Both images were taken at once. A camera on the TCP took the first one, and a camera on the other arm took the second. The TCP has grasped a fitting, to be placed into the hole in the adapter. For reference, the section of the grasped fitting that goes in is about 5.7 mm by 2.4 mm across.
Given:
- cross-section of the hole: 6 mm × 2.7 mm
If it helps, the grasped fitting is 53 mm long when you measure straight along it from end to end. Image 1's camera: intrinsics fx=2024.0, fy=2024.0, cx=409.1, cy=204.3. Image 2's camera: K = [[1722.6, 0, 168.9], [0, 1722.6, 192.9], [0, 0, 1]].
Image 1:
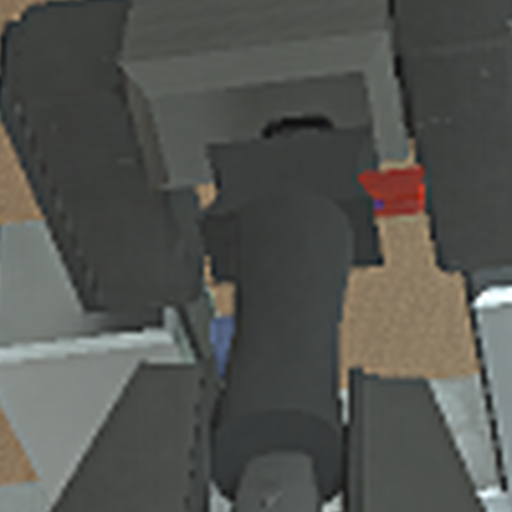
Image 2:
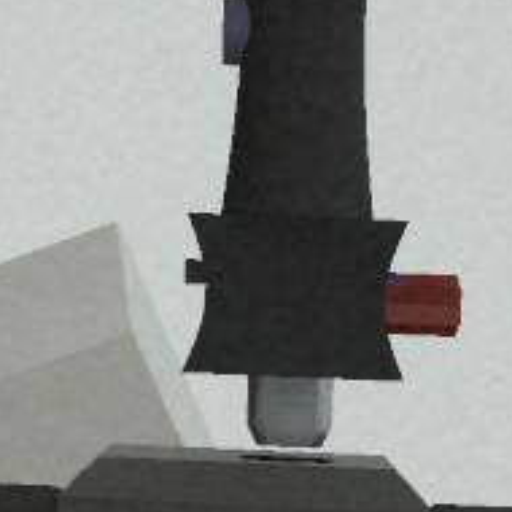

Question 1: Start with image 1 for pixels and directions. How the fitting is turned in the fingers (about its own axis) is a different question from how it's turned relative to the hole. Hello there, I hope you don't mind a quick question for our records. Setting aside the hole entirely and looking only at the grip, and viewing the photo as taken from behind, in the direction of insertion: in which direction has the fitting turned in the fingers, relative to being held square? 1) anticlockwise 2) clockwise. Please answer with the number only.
1
